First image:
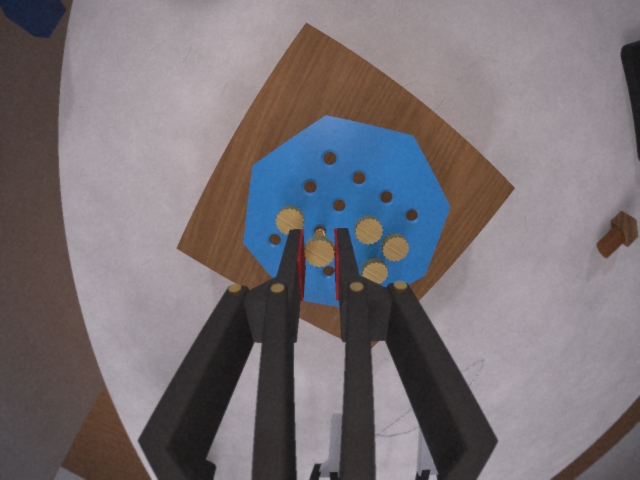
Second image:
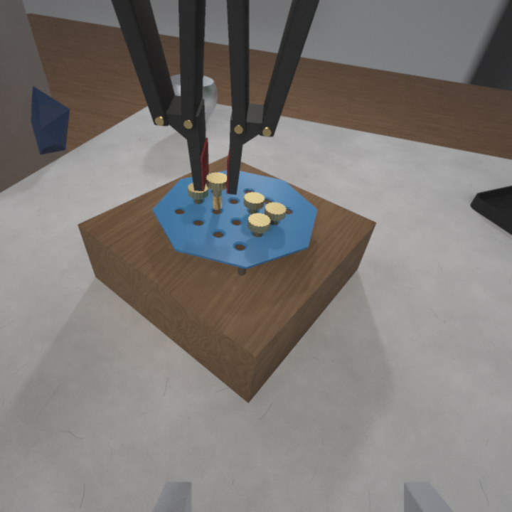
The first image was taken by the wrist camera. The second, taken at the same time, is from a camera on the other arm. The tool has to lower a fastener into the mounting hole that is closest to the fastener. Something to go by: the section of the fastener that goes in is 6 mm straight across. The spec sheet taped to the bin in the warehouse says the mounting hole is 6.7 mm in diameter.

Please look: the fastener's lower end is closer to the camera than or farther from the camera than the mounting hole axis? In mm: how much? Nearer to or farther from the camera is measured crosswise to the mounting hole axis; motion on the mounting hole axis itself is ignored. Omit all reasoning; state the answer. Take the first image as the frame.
0.0 mm
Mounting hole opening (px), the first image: (320, 232)
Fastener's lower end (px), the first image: (320, 233)
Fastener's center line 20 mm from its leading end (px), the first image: (319, 250)
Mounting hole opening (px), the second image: (217, 210)
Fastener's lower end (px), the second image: (217, 207)
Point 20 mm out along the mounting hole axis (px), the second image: (217, 185)
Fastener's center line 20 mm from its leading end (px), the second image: (217, 182)
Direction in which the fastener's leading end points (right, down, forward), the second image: [-0.09, 0.74, 0.67]
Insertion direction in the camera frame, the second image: [-0.09, 0.74, 0.67]
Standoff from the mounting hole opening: 2.5 mm
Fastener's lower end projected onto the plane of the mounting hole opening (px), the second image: (217, 210)
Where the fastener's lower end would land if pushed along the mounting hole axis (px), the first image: (320, 232)
